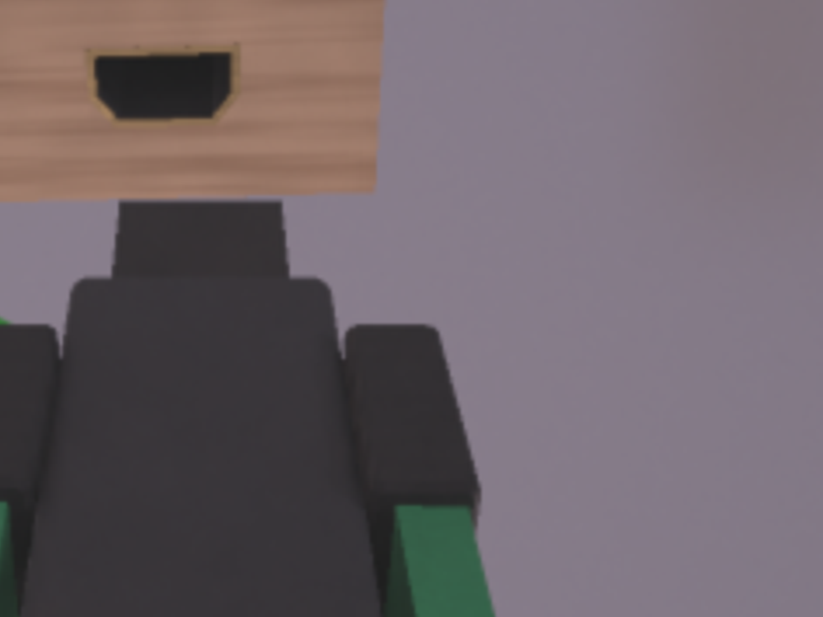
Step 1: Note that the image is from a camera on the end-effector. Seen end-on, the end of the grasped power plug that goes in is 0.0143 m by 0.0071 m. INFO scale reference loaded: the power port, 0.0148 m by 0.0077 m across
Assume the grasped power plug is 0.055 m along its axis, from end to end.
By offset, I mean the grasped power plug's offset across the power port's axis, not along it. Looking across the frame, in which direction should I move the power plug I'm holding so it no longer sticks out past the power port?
To the left.

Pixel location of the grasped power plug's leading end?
(200,234)

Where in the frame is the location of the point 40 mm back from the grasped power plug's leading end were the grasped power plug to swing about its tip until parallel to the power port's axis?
(196,550)

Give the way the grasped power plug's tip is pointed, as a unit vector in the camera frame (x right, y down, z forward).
[0.06, -0.53, 0.85]

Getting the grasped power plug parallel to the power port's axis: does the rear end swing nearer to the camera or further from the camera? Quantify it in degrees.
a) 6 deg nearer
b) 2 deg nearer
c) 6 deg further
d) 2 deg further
d

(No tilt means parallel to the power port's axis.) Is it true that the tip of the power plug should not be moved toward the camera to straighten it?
No

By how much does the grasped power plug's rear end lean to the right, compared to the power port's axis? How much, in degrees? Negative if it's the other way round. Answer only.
0

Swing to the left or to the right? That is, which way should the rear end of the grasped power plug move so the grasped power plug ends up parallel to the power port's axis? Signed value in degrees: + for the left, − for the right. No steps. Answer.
0

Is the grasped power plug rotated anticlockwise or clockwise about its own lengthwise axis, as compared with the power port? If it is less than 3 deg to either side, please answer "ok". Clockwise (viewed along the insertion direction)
ok

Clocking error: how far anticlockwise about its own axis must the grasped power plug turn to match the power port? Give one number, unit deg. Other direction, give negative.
2

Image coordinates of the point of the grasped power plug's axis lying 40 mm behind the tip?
(199,537)

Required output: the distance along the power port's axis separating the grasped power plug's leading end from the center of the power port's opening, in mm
30 mm

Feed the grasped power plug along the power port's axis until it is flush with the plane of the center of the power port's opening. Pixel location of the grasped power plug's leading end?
(202,89)

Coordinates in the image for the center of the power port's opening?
(163,87)
